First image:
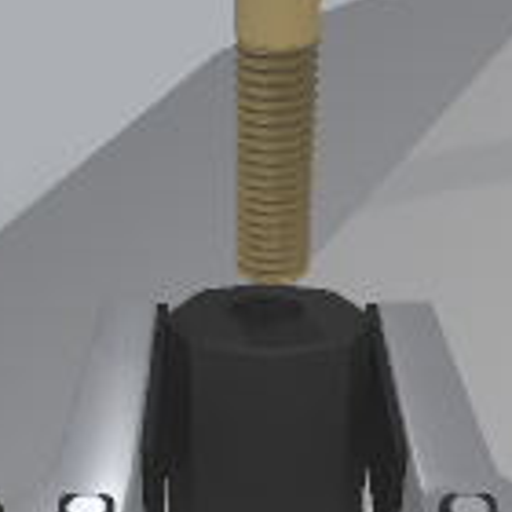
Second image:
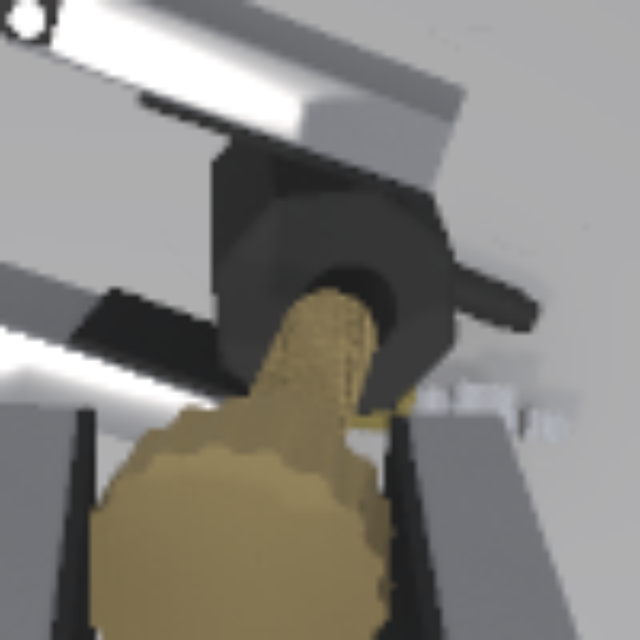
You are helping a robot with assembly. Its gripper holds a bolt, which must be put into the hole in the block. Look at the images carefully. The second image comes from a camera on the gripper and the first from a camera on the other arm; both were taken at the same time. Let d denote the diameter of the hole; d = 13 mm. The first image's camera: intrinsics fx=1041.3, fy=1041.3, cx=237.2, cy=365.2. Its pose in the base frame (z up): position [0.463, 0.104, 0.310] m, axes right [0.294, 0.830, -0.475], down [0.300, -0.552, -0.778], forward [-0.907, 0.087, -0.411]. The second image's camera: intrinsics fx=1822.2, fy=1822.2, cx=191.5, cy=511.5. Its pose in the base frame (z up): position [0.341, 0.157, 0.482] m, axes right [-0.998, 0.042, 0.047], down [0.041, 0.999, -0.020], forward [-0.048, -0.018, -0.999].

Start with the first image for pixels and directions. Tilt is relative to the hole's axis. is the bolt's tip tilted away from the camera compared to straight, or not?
yes
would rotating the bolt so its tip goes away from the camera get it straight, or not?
no
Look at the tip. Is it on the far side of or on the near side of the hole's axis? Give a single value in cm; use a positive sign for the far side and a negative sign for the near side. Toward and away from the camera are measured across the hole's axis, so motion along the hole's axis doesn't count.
-0.28
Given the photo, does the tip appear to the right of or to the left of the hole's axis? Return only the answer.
Right
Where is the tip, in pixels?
x=271, y=267
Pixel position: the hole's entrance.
x=265, y=309
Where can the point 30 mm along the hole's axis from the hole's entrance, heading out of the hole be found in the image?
x=267, y=121
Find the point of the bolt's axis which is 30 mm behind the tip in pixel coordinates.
x=276, y=79
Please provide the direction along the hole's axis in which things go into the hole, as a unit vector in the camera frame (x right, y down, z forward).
[0.00, 0.92, 0.38]
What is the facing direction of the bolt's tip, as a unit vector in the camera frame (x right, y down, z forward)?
[0.00, 0.83, 0.55]
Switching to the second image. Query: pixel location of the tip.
x=329, y=334
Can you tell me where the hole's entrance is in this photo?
x=348, y=311
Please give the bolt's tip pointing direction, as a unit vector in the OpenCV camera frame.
[0.19, -0.41, 0.89]
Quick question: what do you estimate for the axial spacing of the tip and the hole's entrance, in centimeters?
0.79 cm
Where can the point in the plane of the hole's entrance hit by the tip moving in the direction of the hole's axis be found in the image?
x=325, y=311
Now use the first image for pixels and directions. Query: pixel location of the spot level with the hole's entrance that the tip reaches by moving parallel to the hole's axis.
x=271, y=315
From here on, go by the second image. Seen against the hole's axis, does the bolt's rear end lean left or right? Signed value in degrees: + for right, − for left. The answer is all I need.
-10
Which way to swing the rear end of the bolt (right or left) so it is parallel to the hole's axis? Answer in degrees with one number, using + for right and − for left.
10
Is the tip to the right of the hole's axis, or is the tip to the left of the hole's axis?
Left
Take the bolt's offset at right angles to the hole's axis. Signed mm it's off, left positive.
2.9 mm
